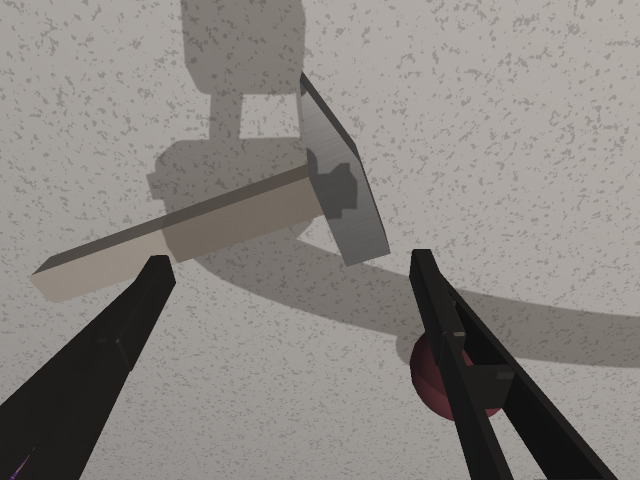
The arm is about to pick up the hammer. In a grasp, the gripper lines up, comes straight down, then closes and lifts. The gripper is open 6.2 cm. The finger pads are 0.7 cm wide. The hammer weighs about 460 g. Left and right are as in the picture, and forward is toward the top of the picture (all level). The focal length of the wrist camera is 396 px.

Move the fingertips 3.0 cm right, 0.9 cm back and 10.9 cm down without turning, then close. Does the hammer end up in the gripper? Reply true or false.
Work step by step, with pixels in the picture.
Open fingertips: (303, 155) and (426, 151)
Their height above the table: 1.4 cm
Way in: clear.
The fingers overlap it by 1.2 cm from their tips.
Width at the pads: 2.5 cm
Once gripped, the pads press on it about 10° from head-on.
Weight: about 460 g
Center of mass: (323, 194), 2.3 cm horizontally from the middle of where it's gripped
The pads can hold that.
Answer: true

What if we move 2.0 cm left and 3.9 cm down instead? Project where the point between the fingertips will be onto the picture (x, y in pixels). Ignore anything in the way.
(241, 199)

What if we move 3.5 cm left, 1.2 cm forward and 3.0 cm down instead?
(183, 177)

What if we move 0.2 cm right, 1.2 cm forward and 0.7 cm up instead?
(296, 241)

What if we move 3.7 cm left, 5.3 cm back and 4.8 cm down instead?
(216, 300)

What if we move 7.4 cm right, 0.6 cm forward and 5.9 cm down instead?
(497, 161)

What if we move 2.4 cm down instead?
(295, 221)

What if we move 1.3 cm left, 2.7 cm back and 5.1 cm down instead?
(270, 246)

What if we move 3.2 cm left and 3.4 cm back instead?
(191, 354)
